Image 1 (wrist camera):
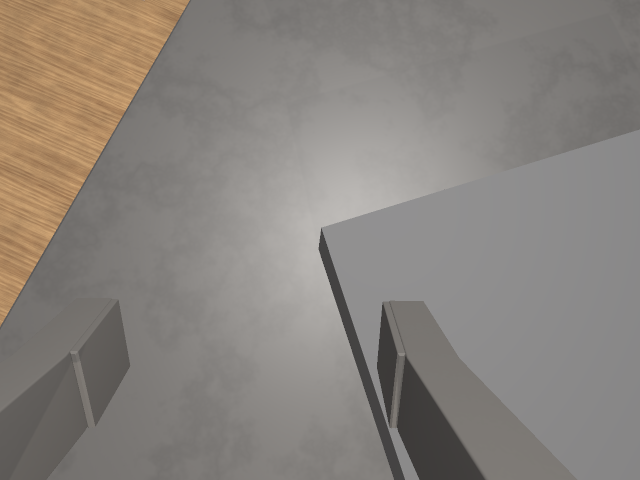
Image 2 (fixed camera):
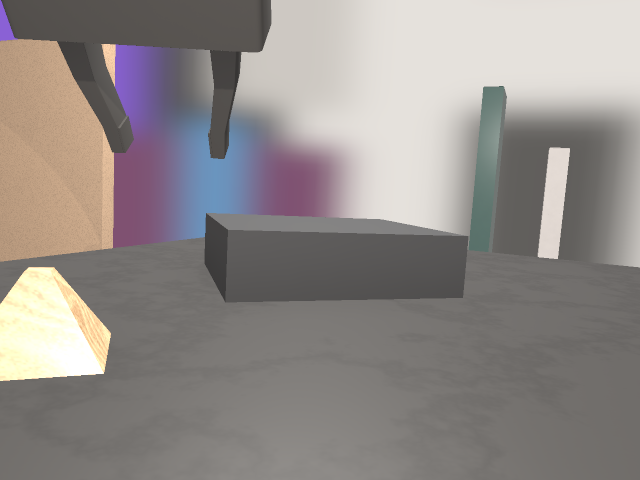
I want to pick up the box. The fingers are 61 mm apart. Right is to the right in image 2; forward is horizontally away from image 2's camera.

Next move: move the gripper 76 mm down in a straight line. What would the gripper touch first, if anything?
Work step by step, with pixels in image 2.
Path of the gripper's tip: (171, 148) to (169, 251)
Height above the table: 90 mm to 14 mm
After 43 mm, a finger hits the box at (212, 218).
Answer: The box
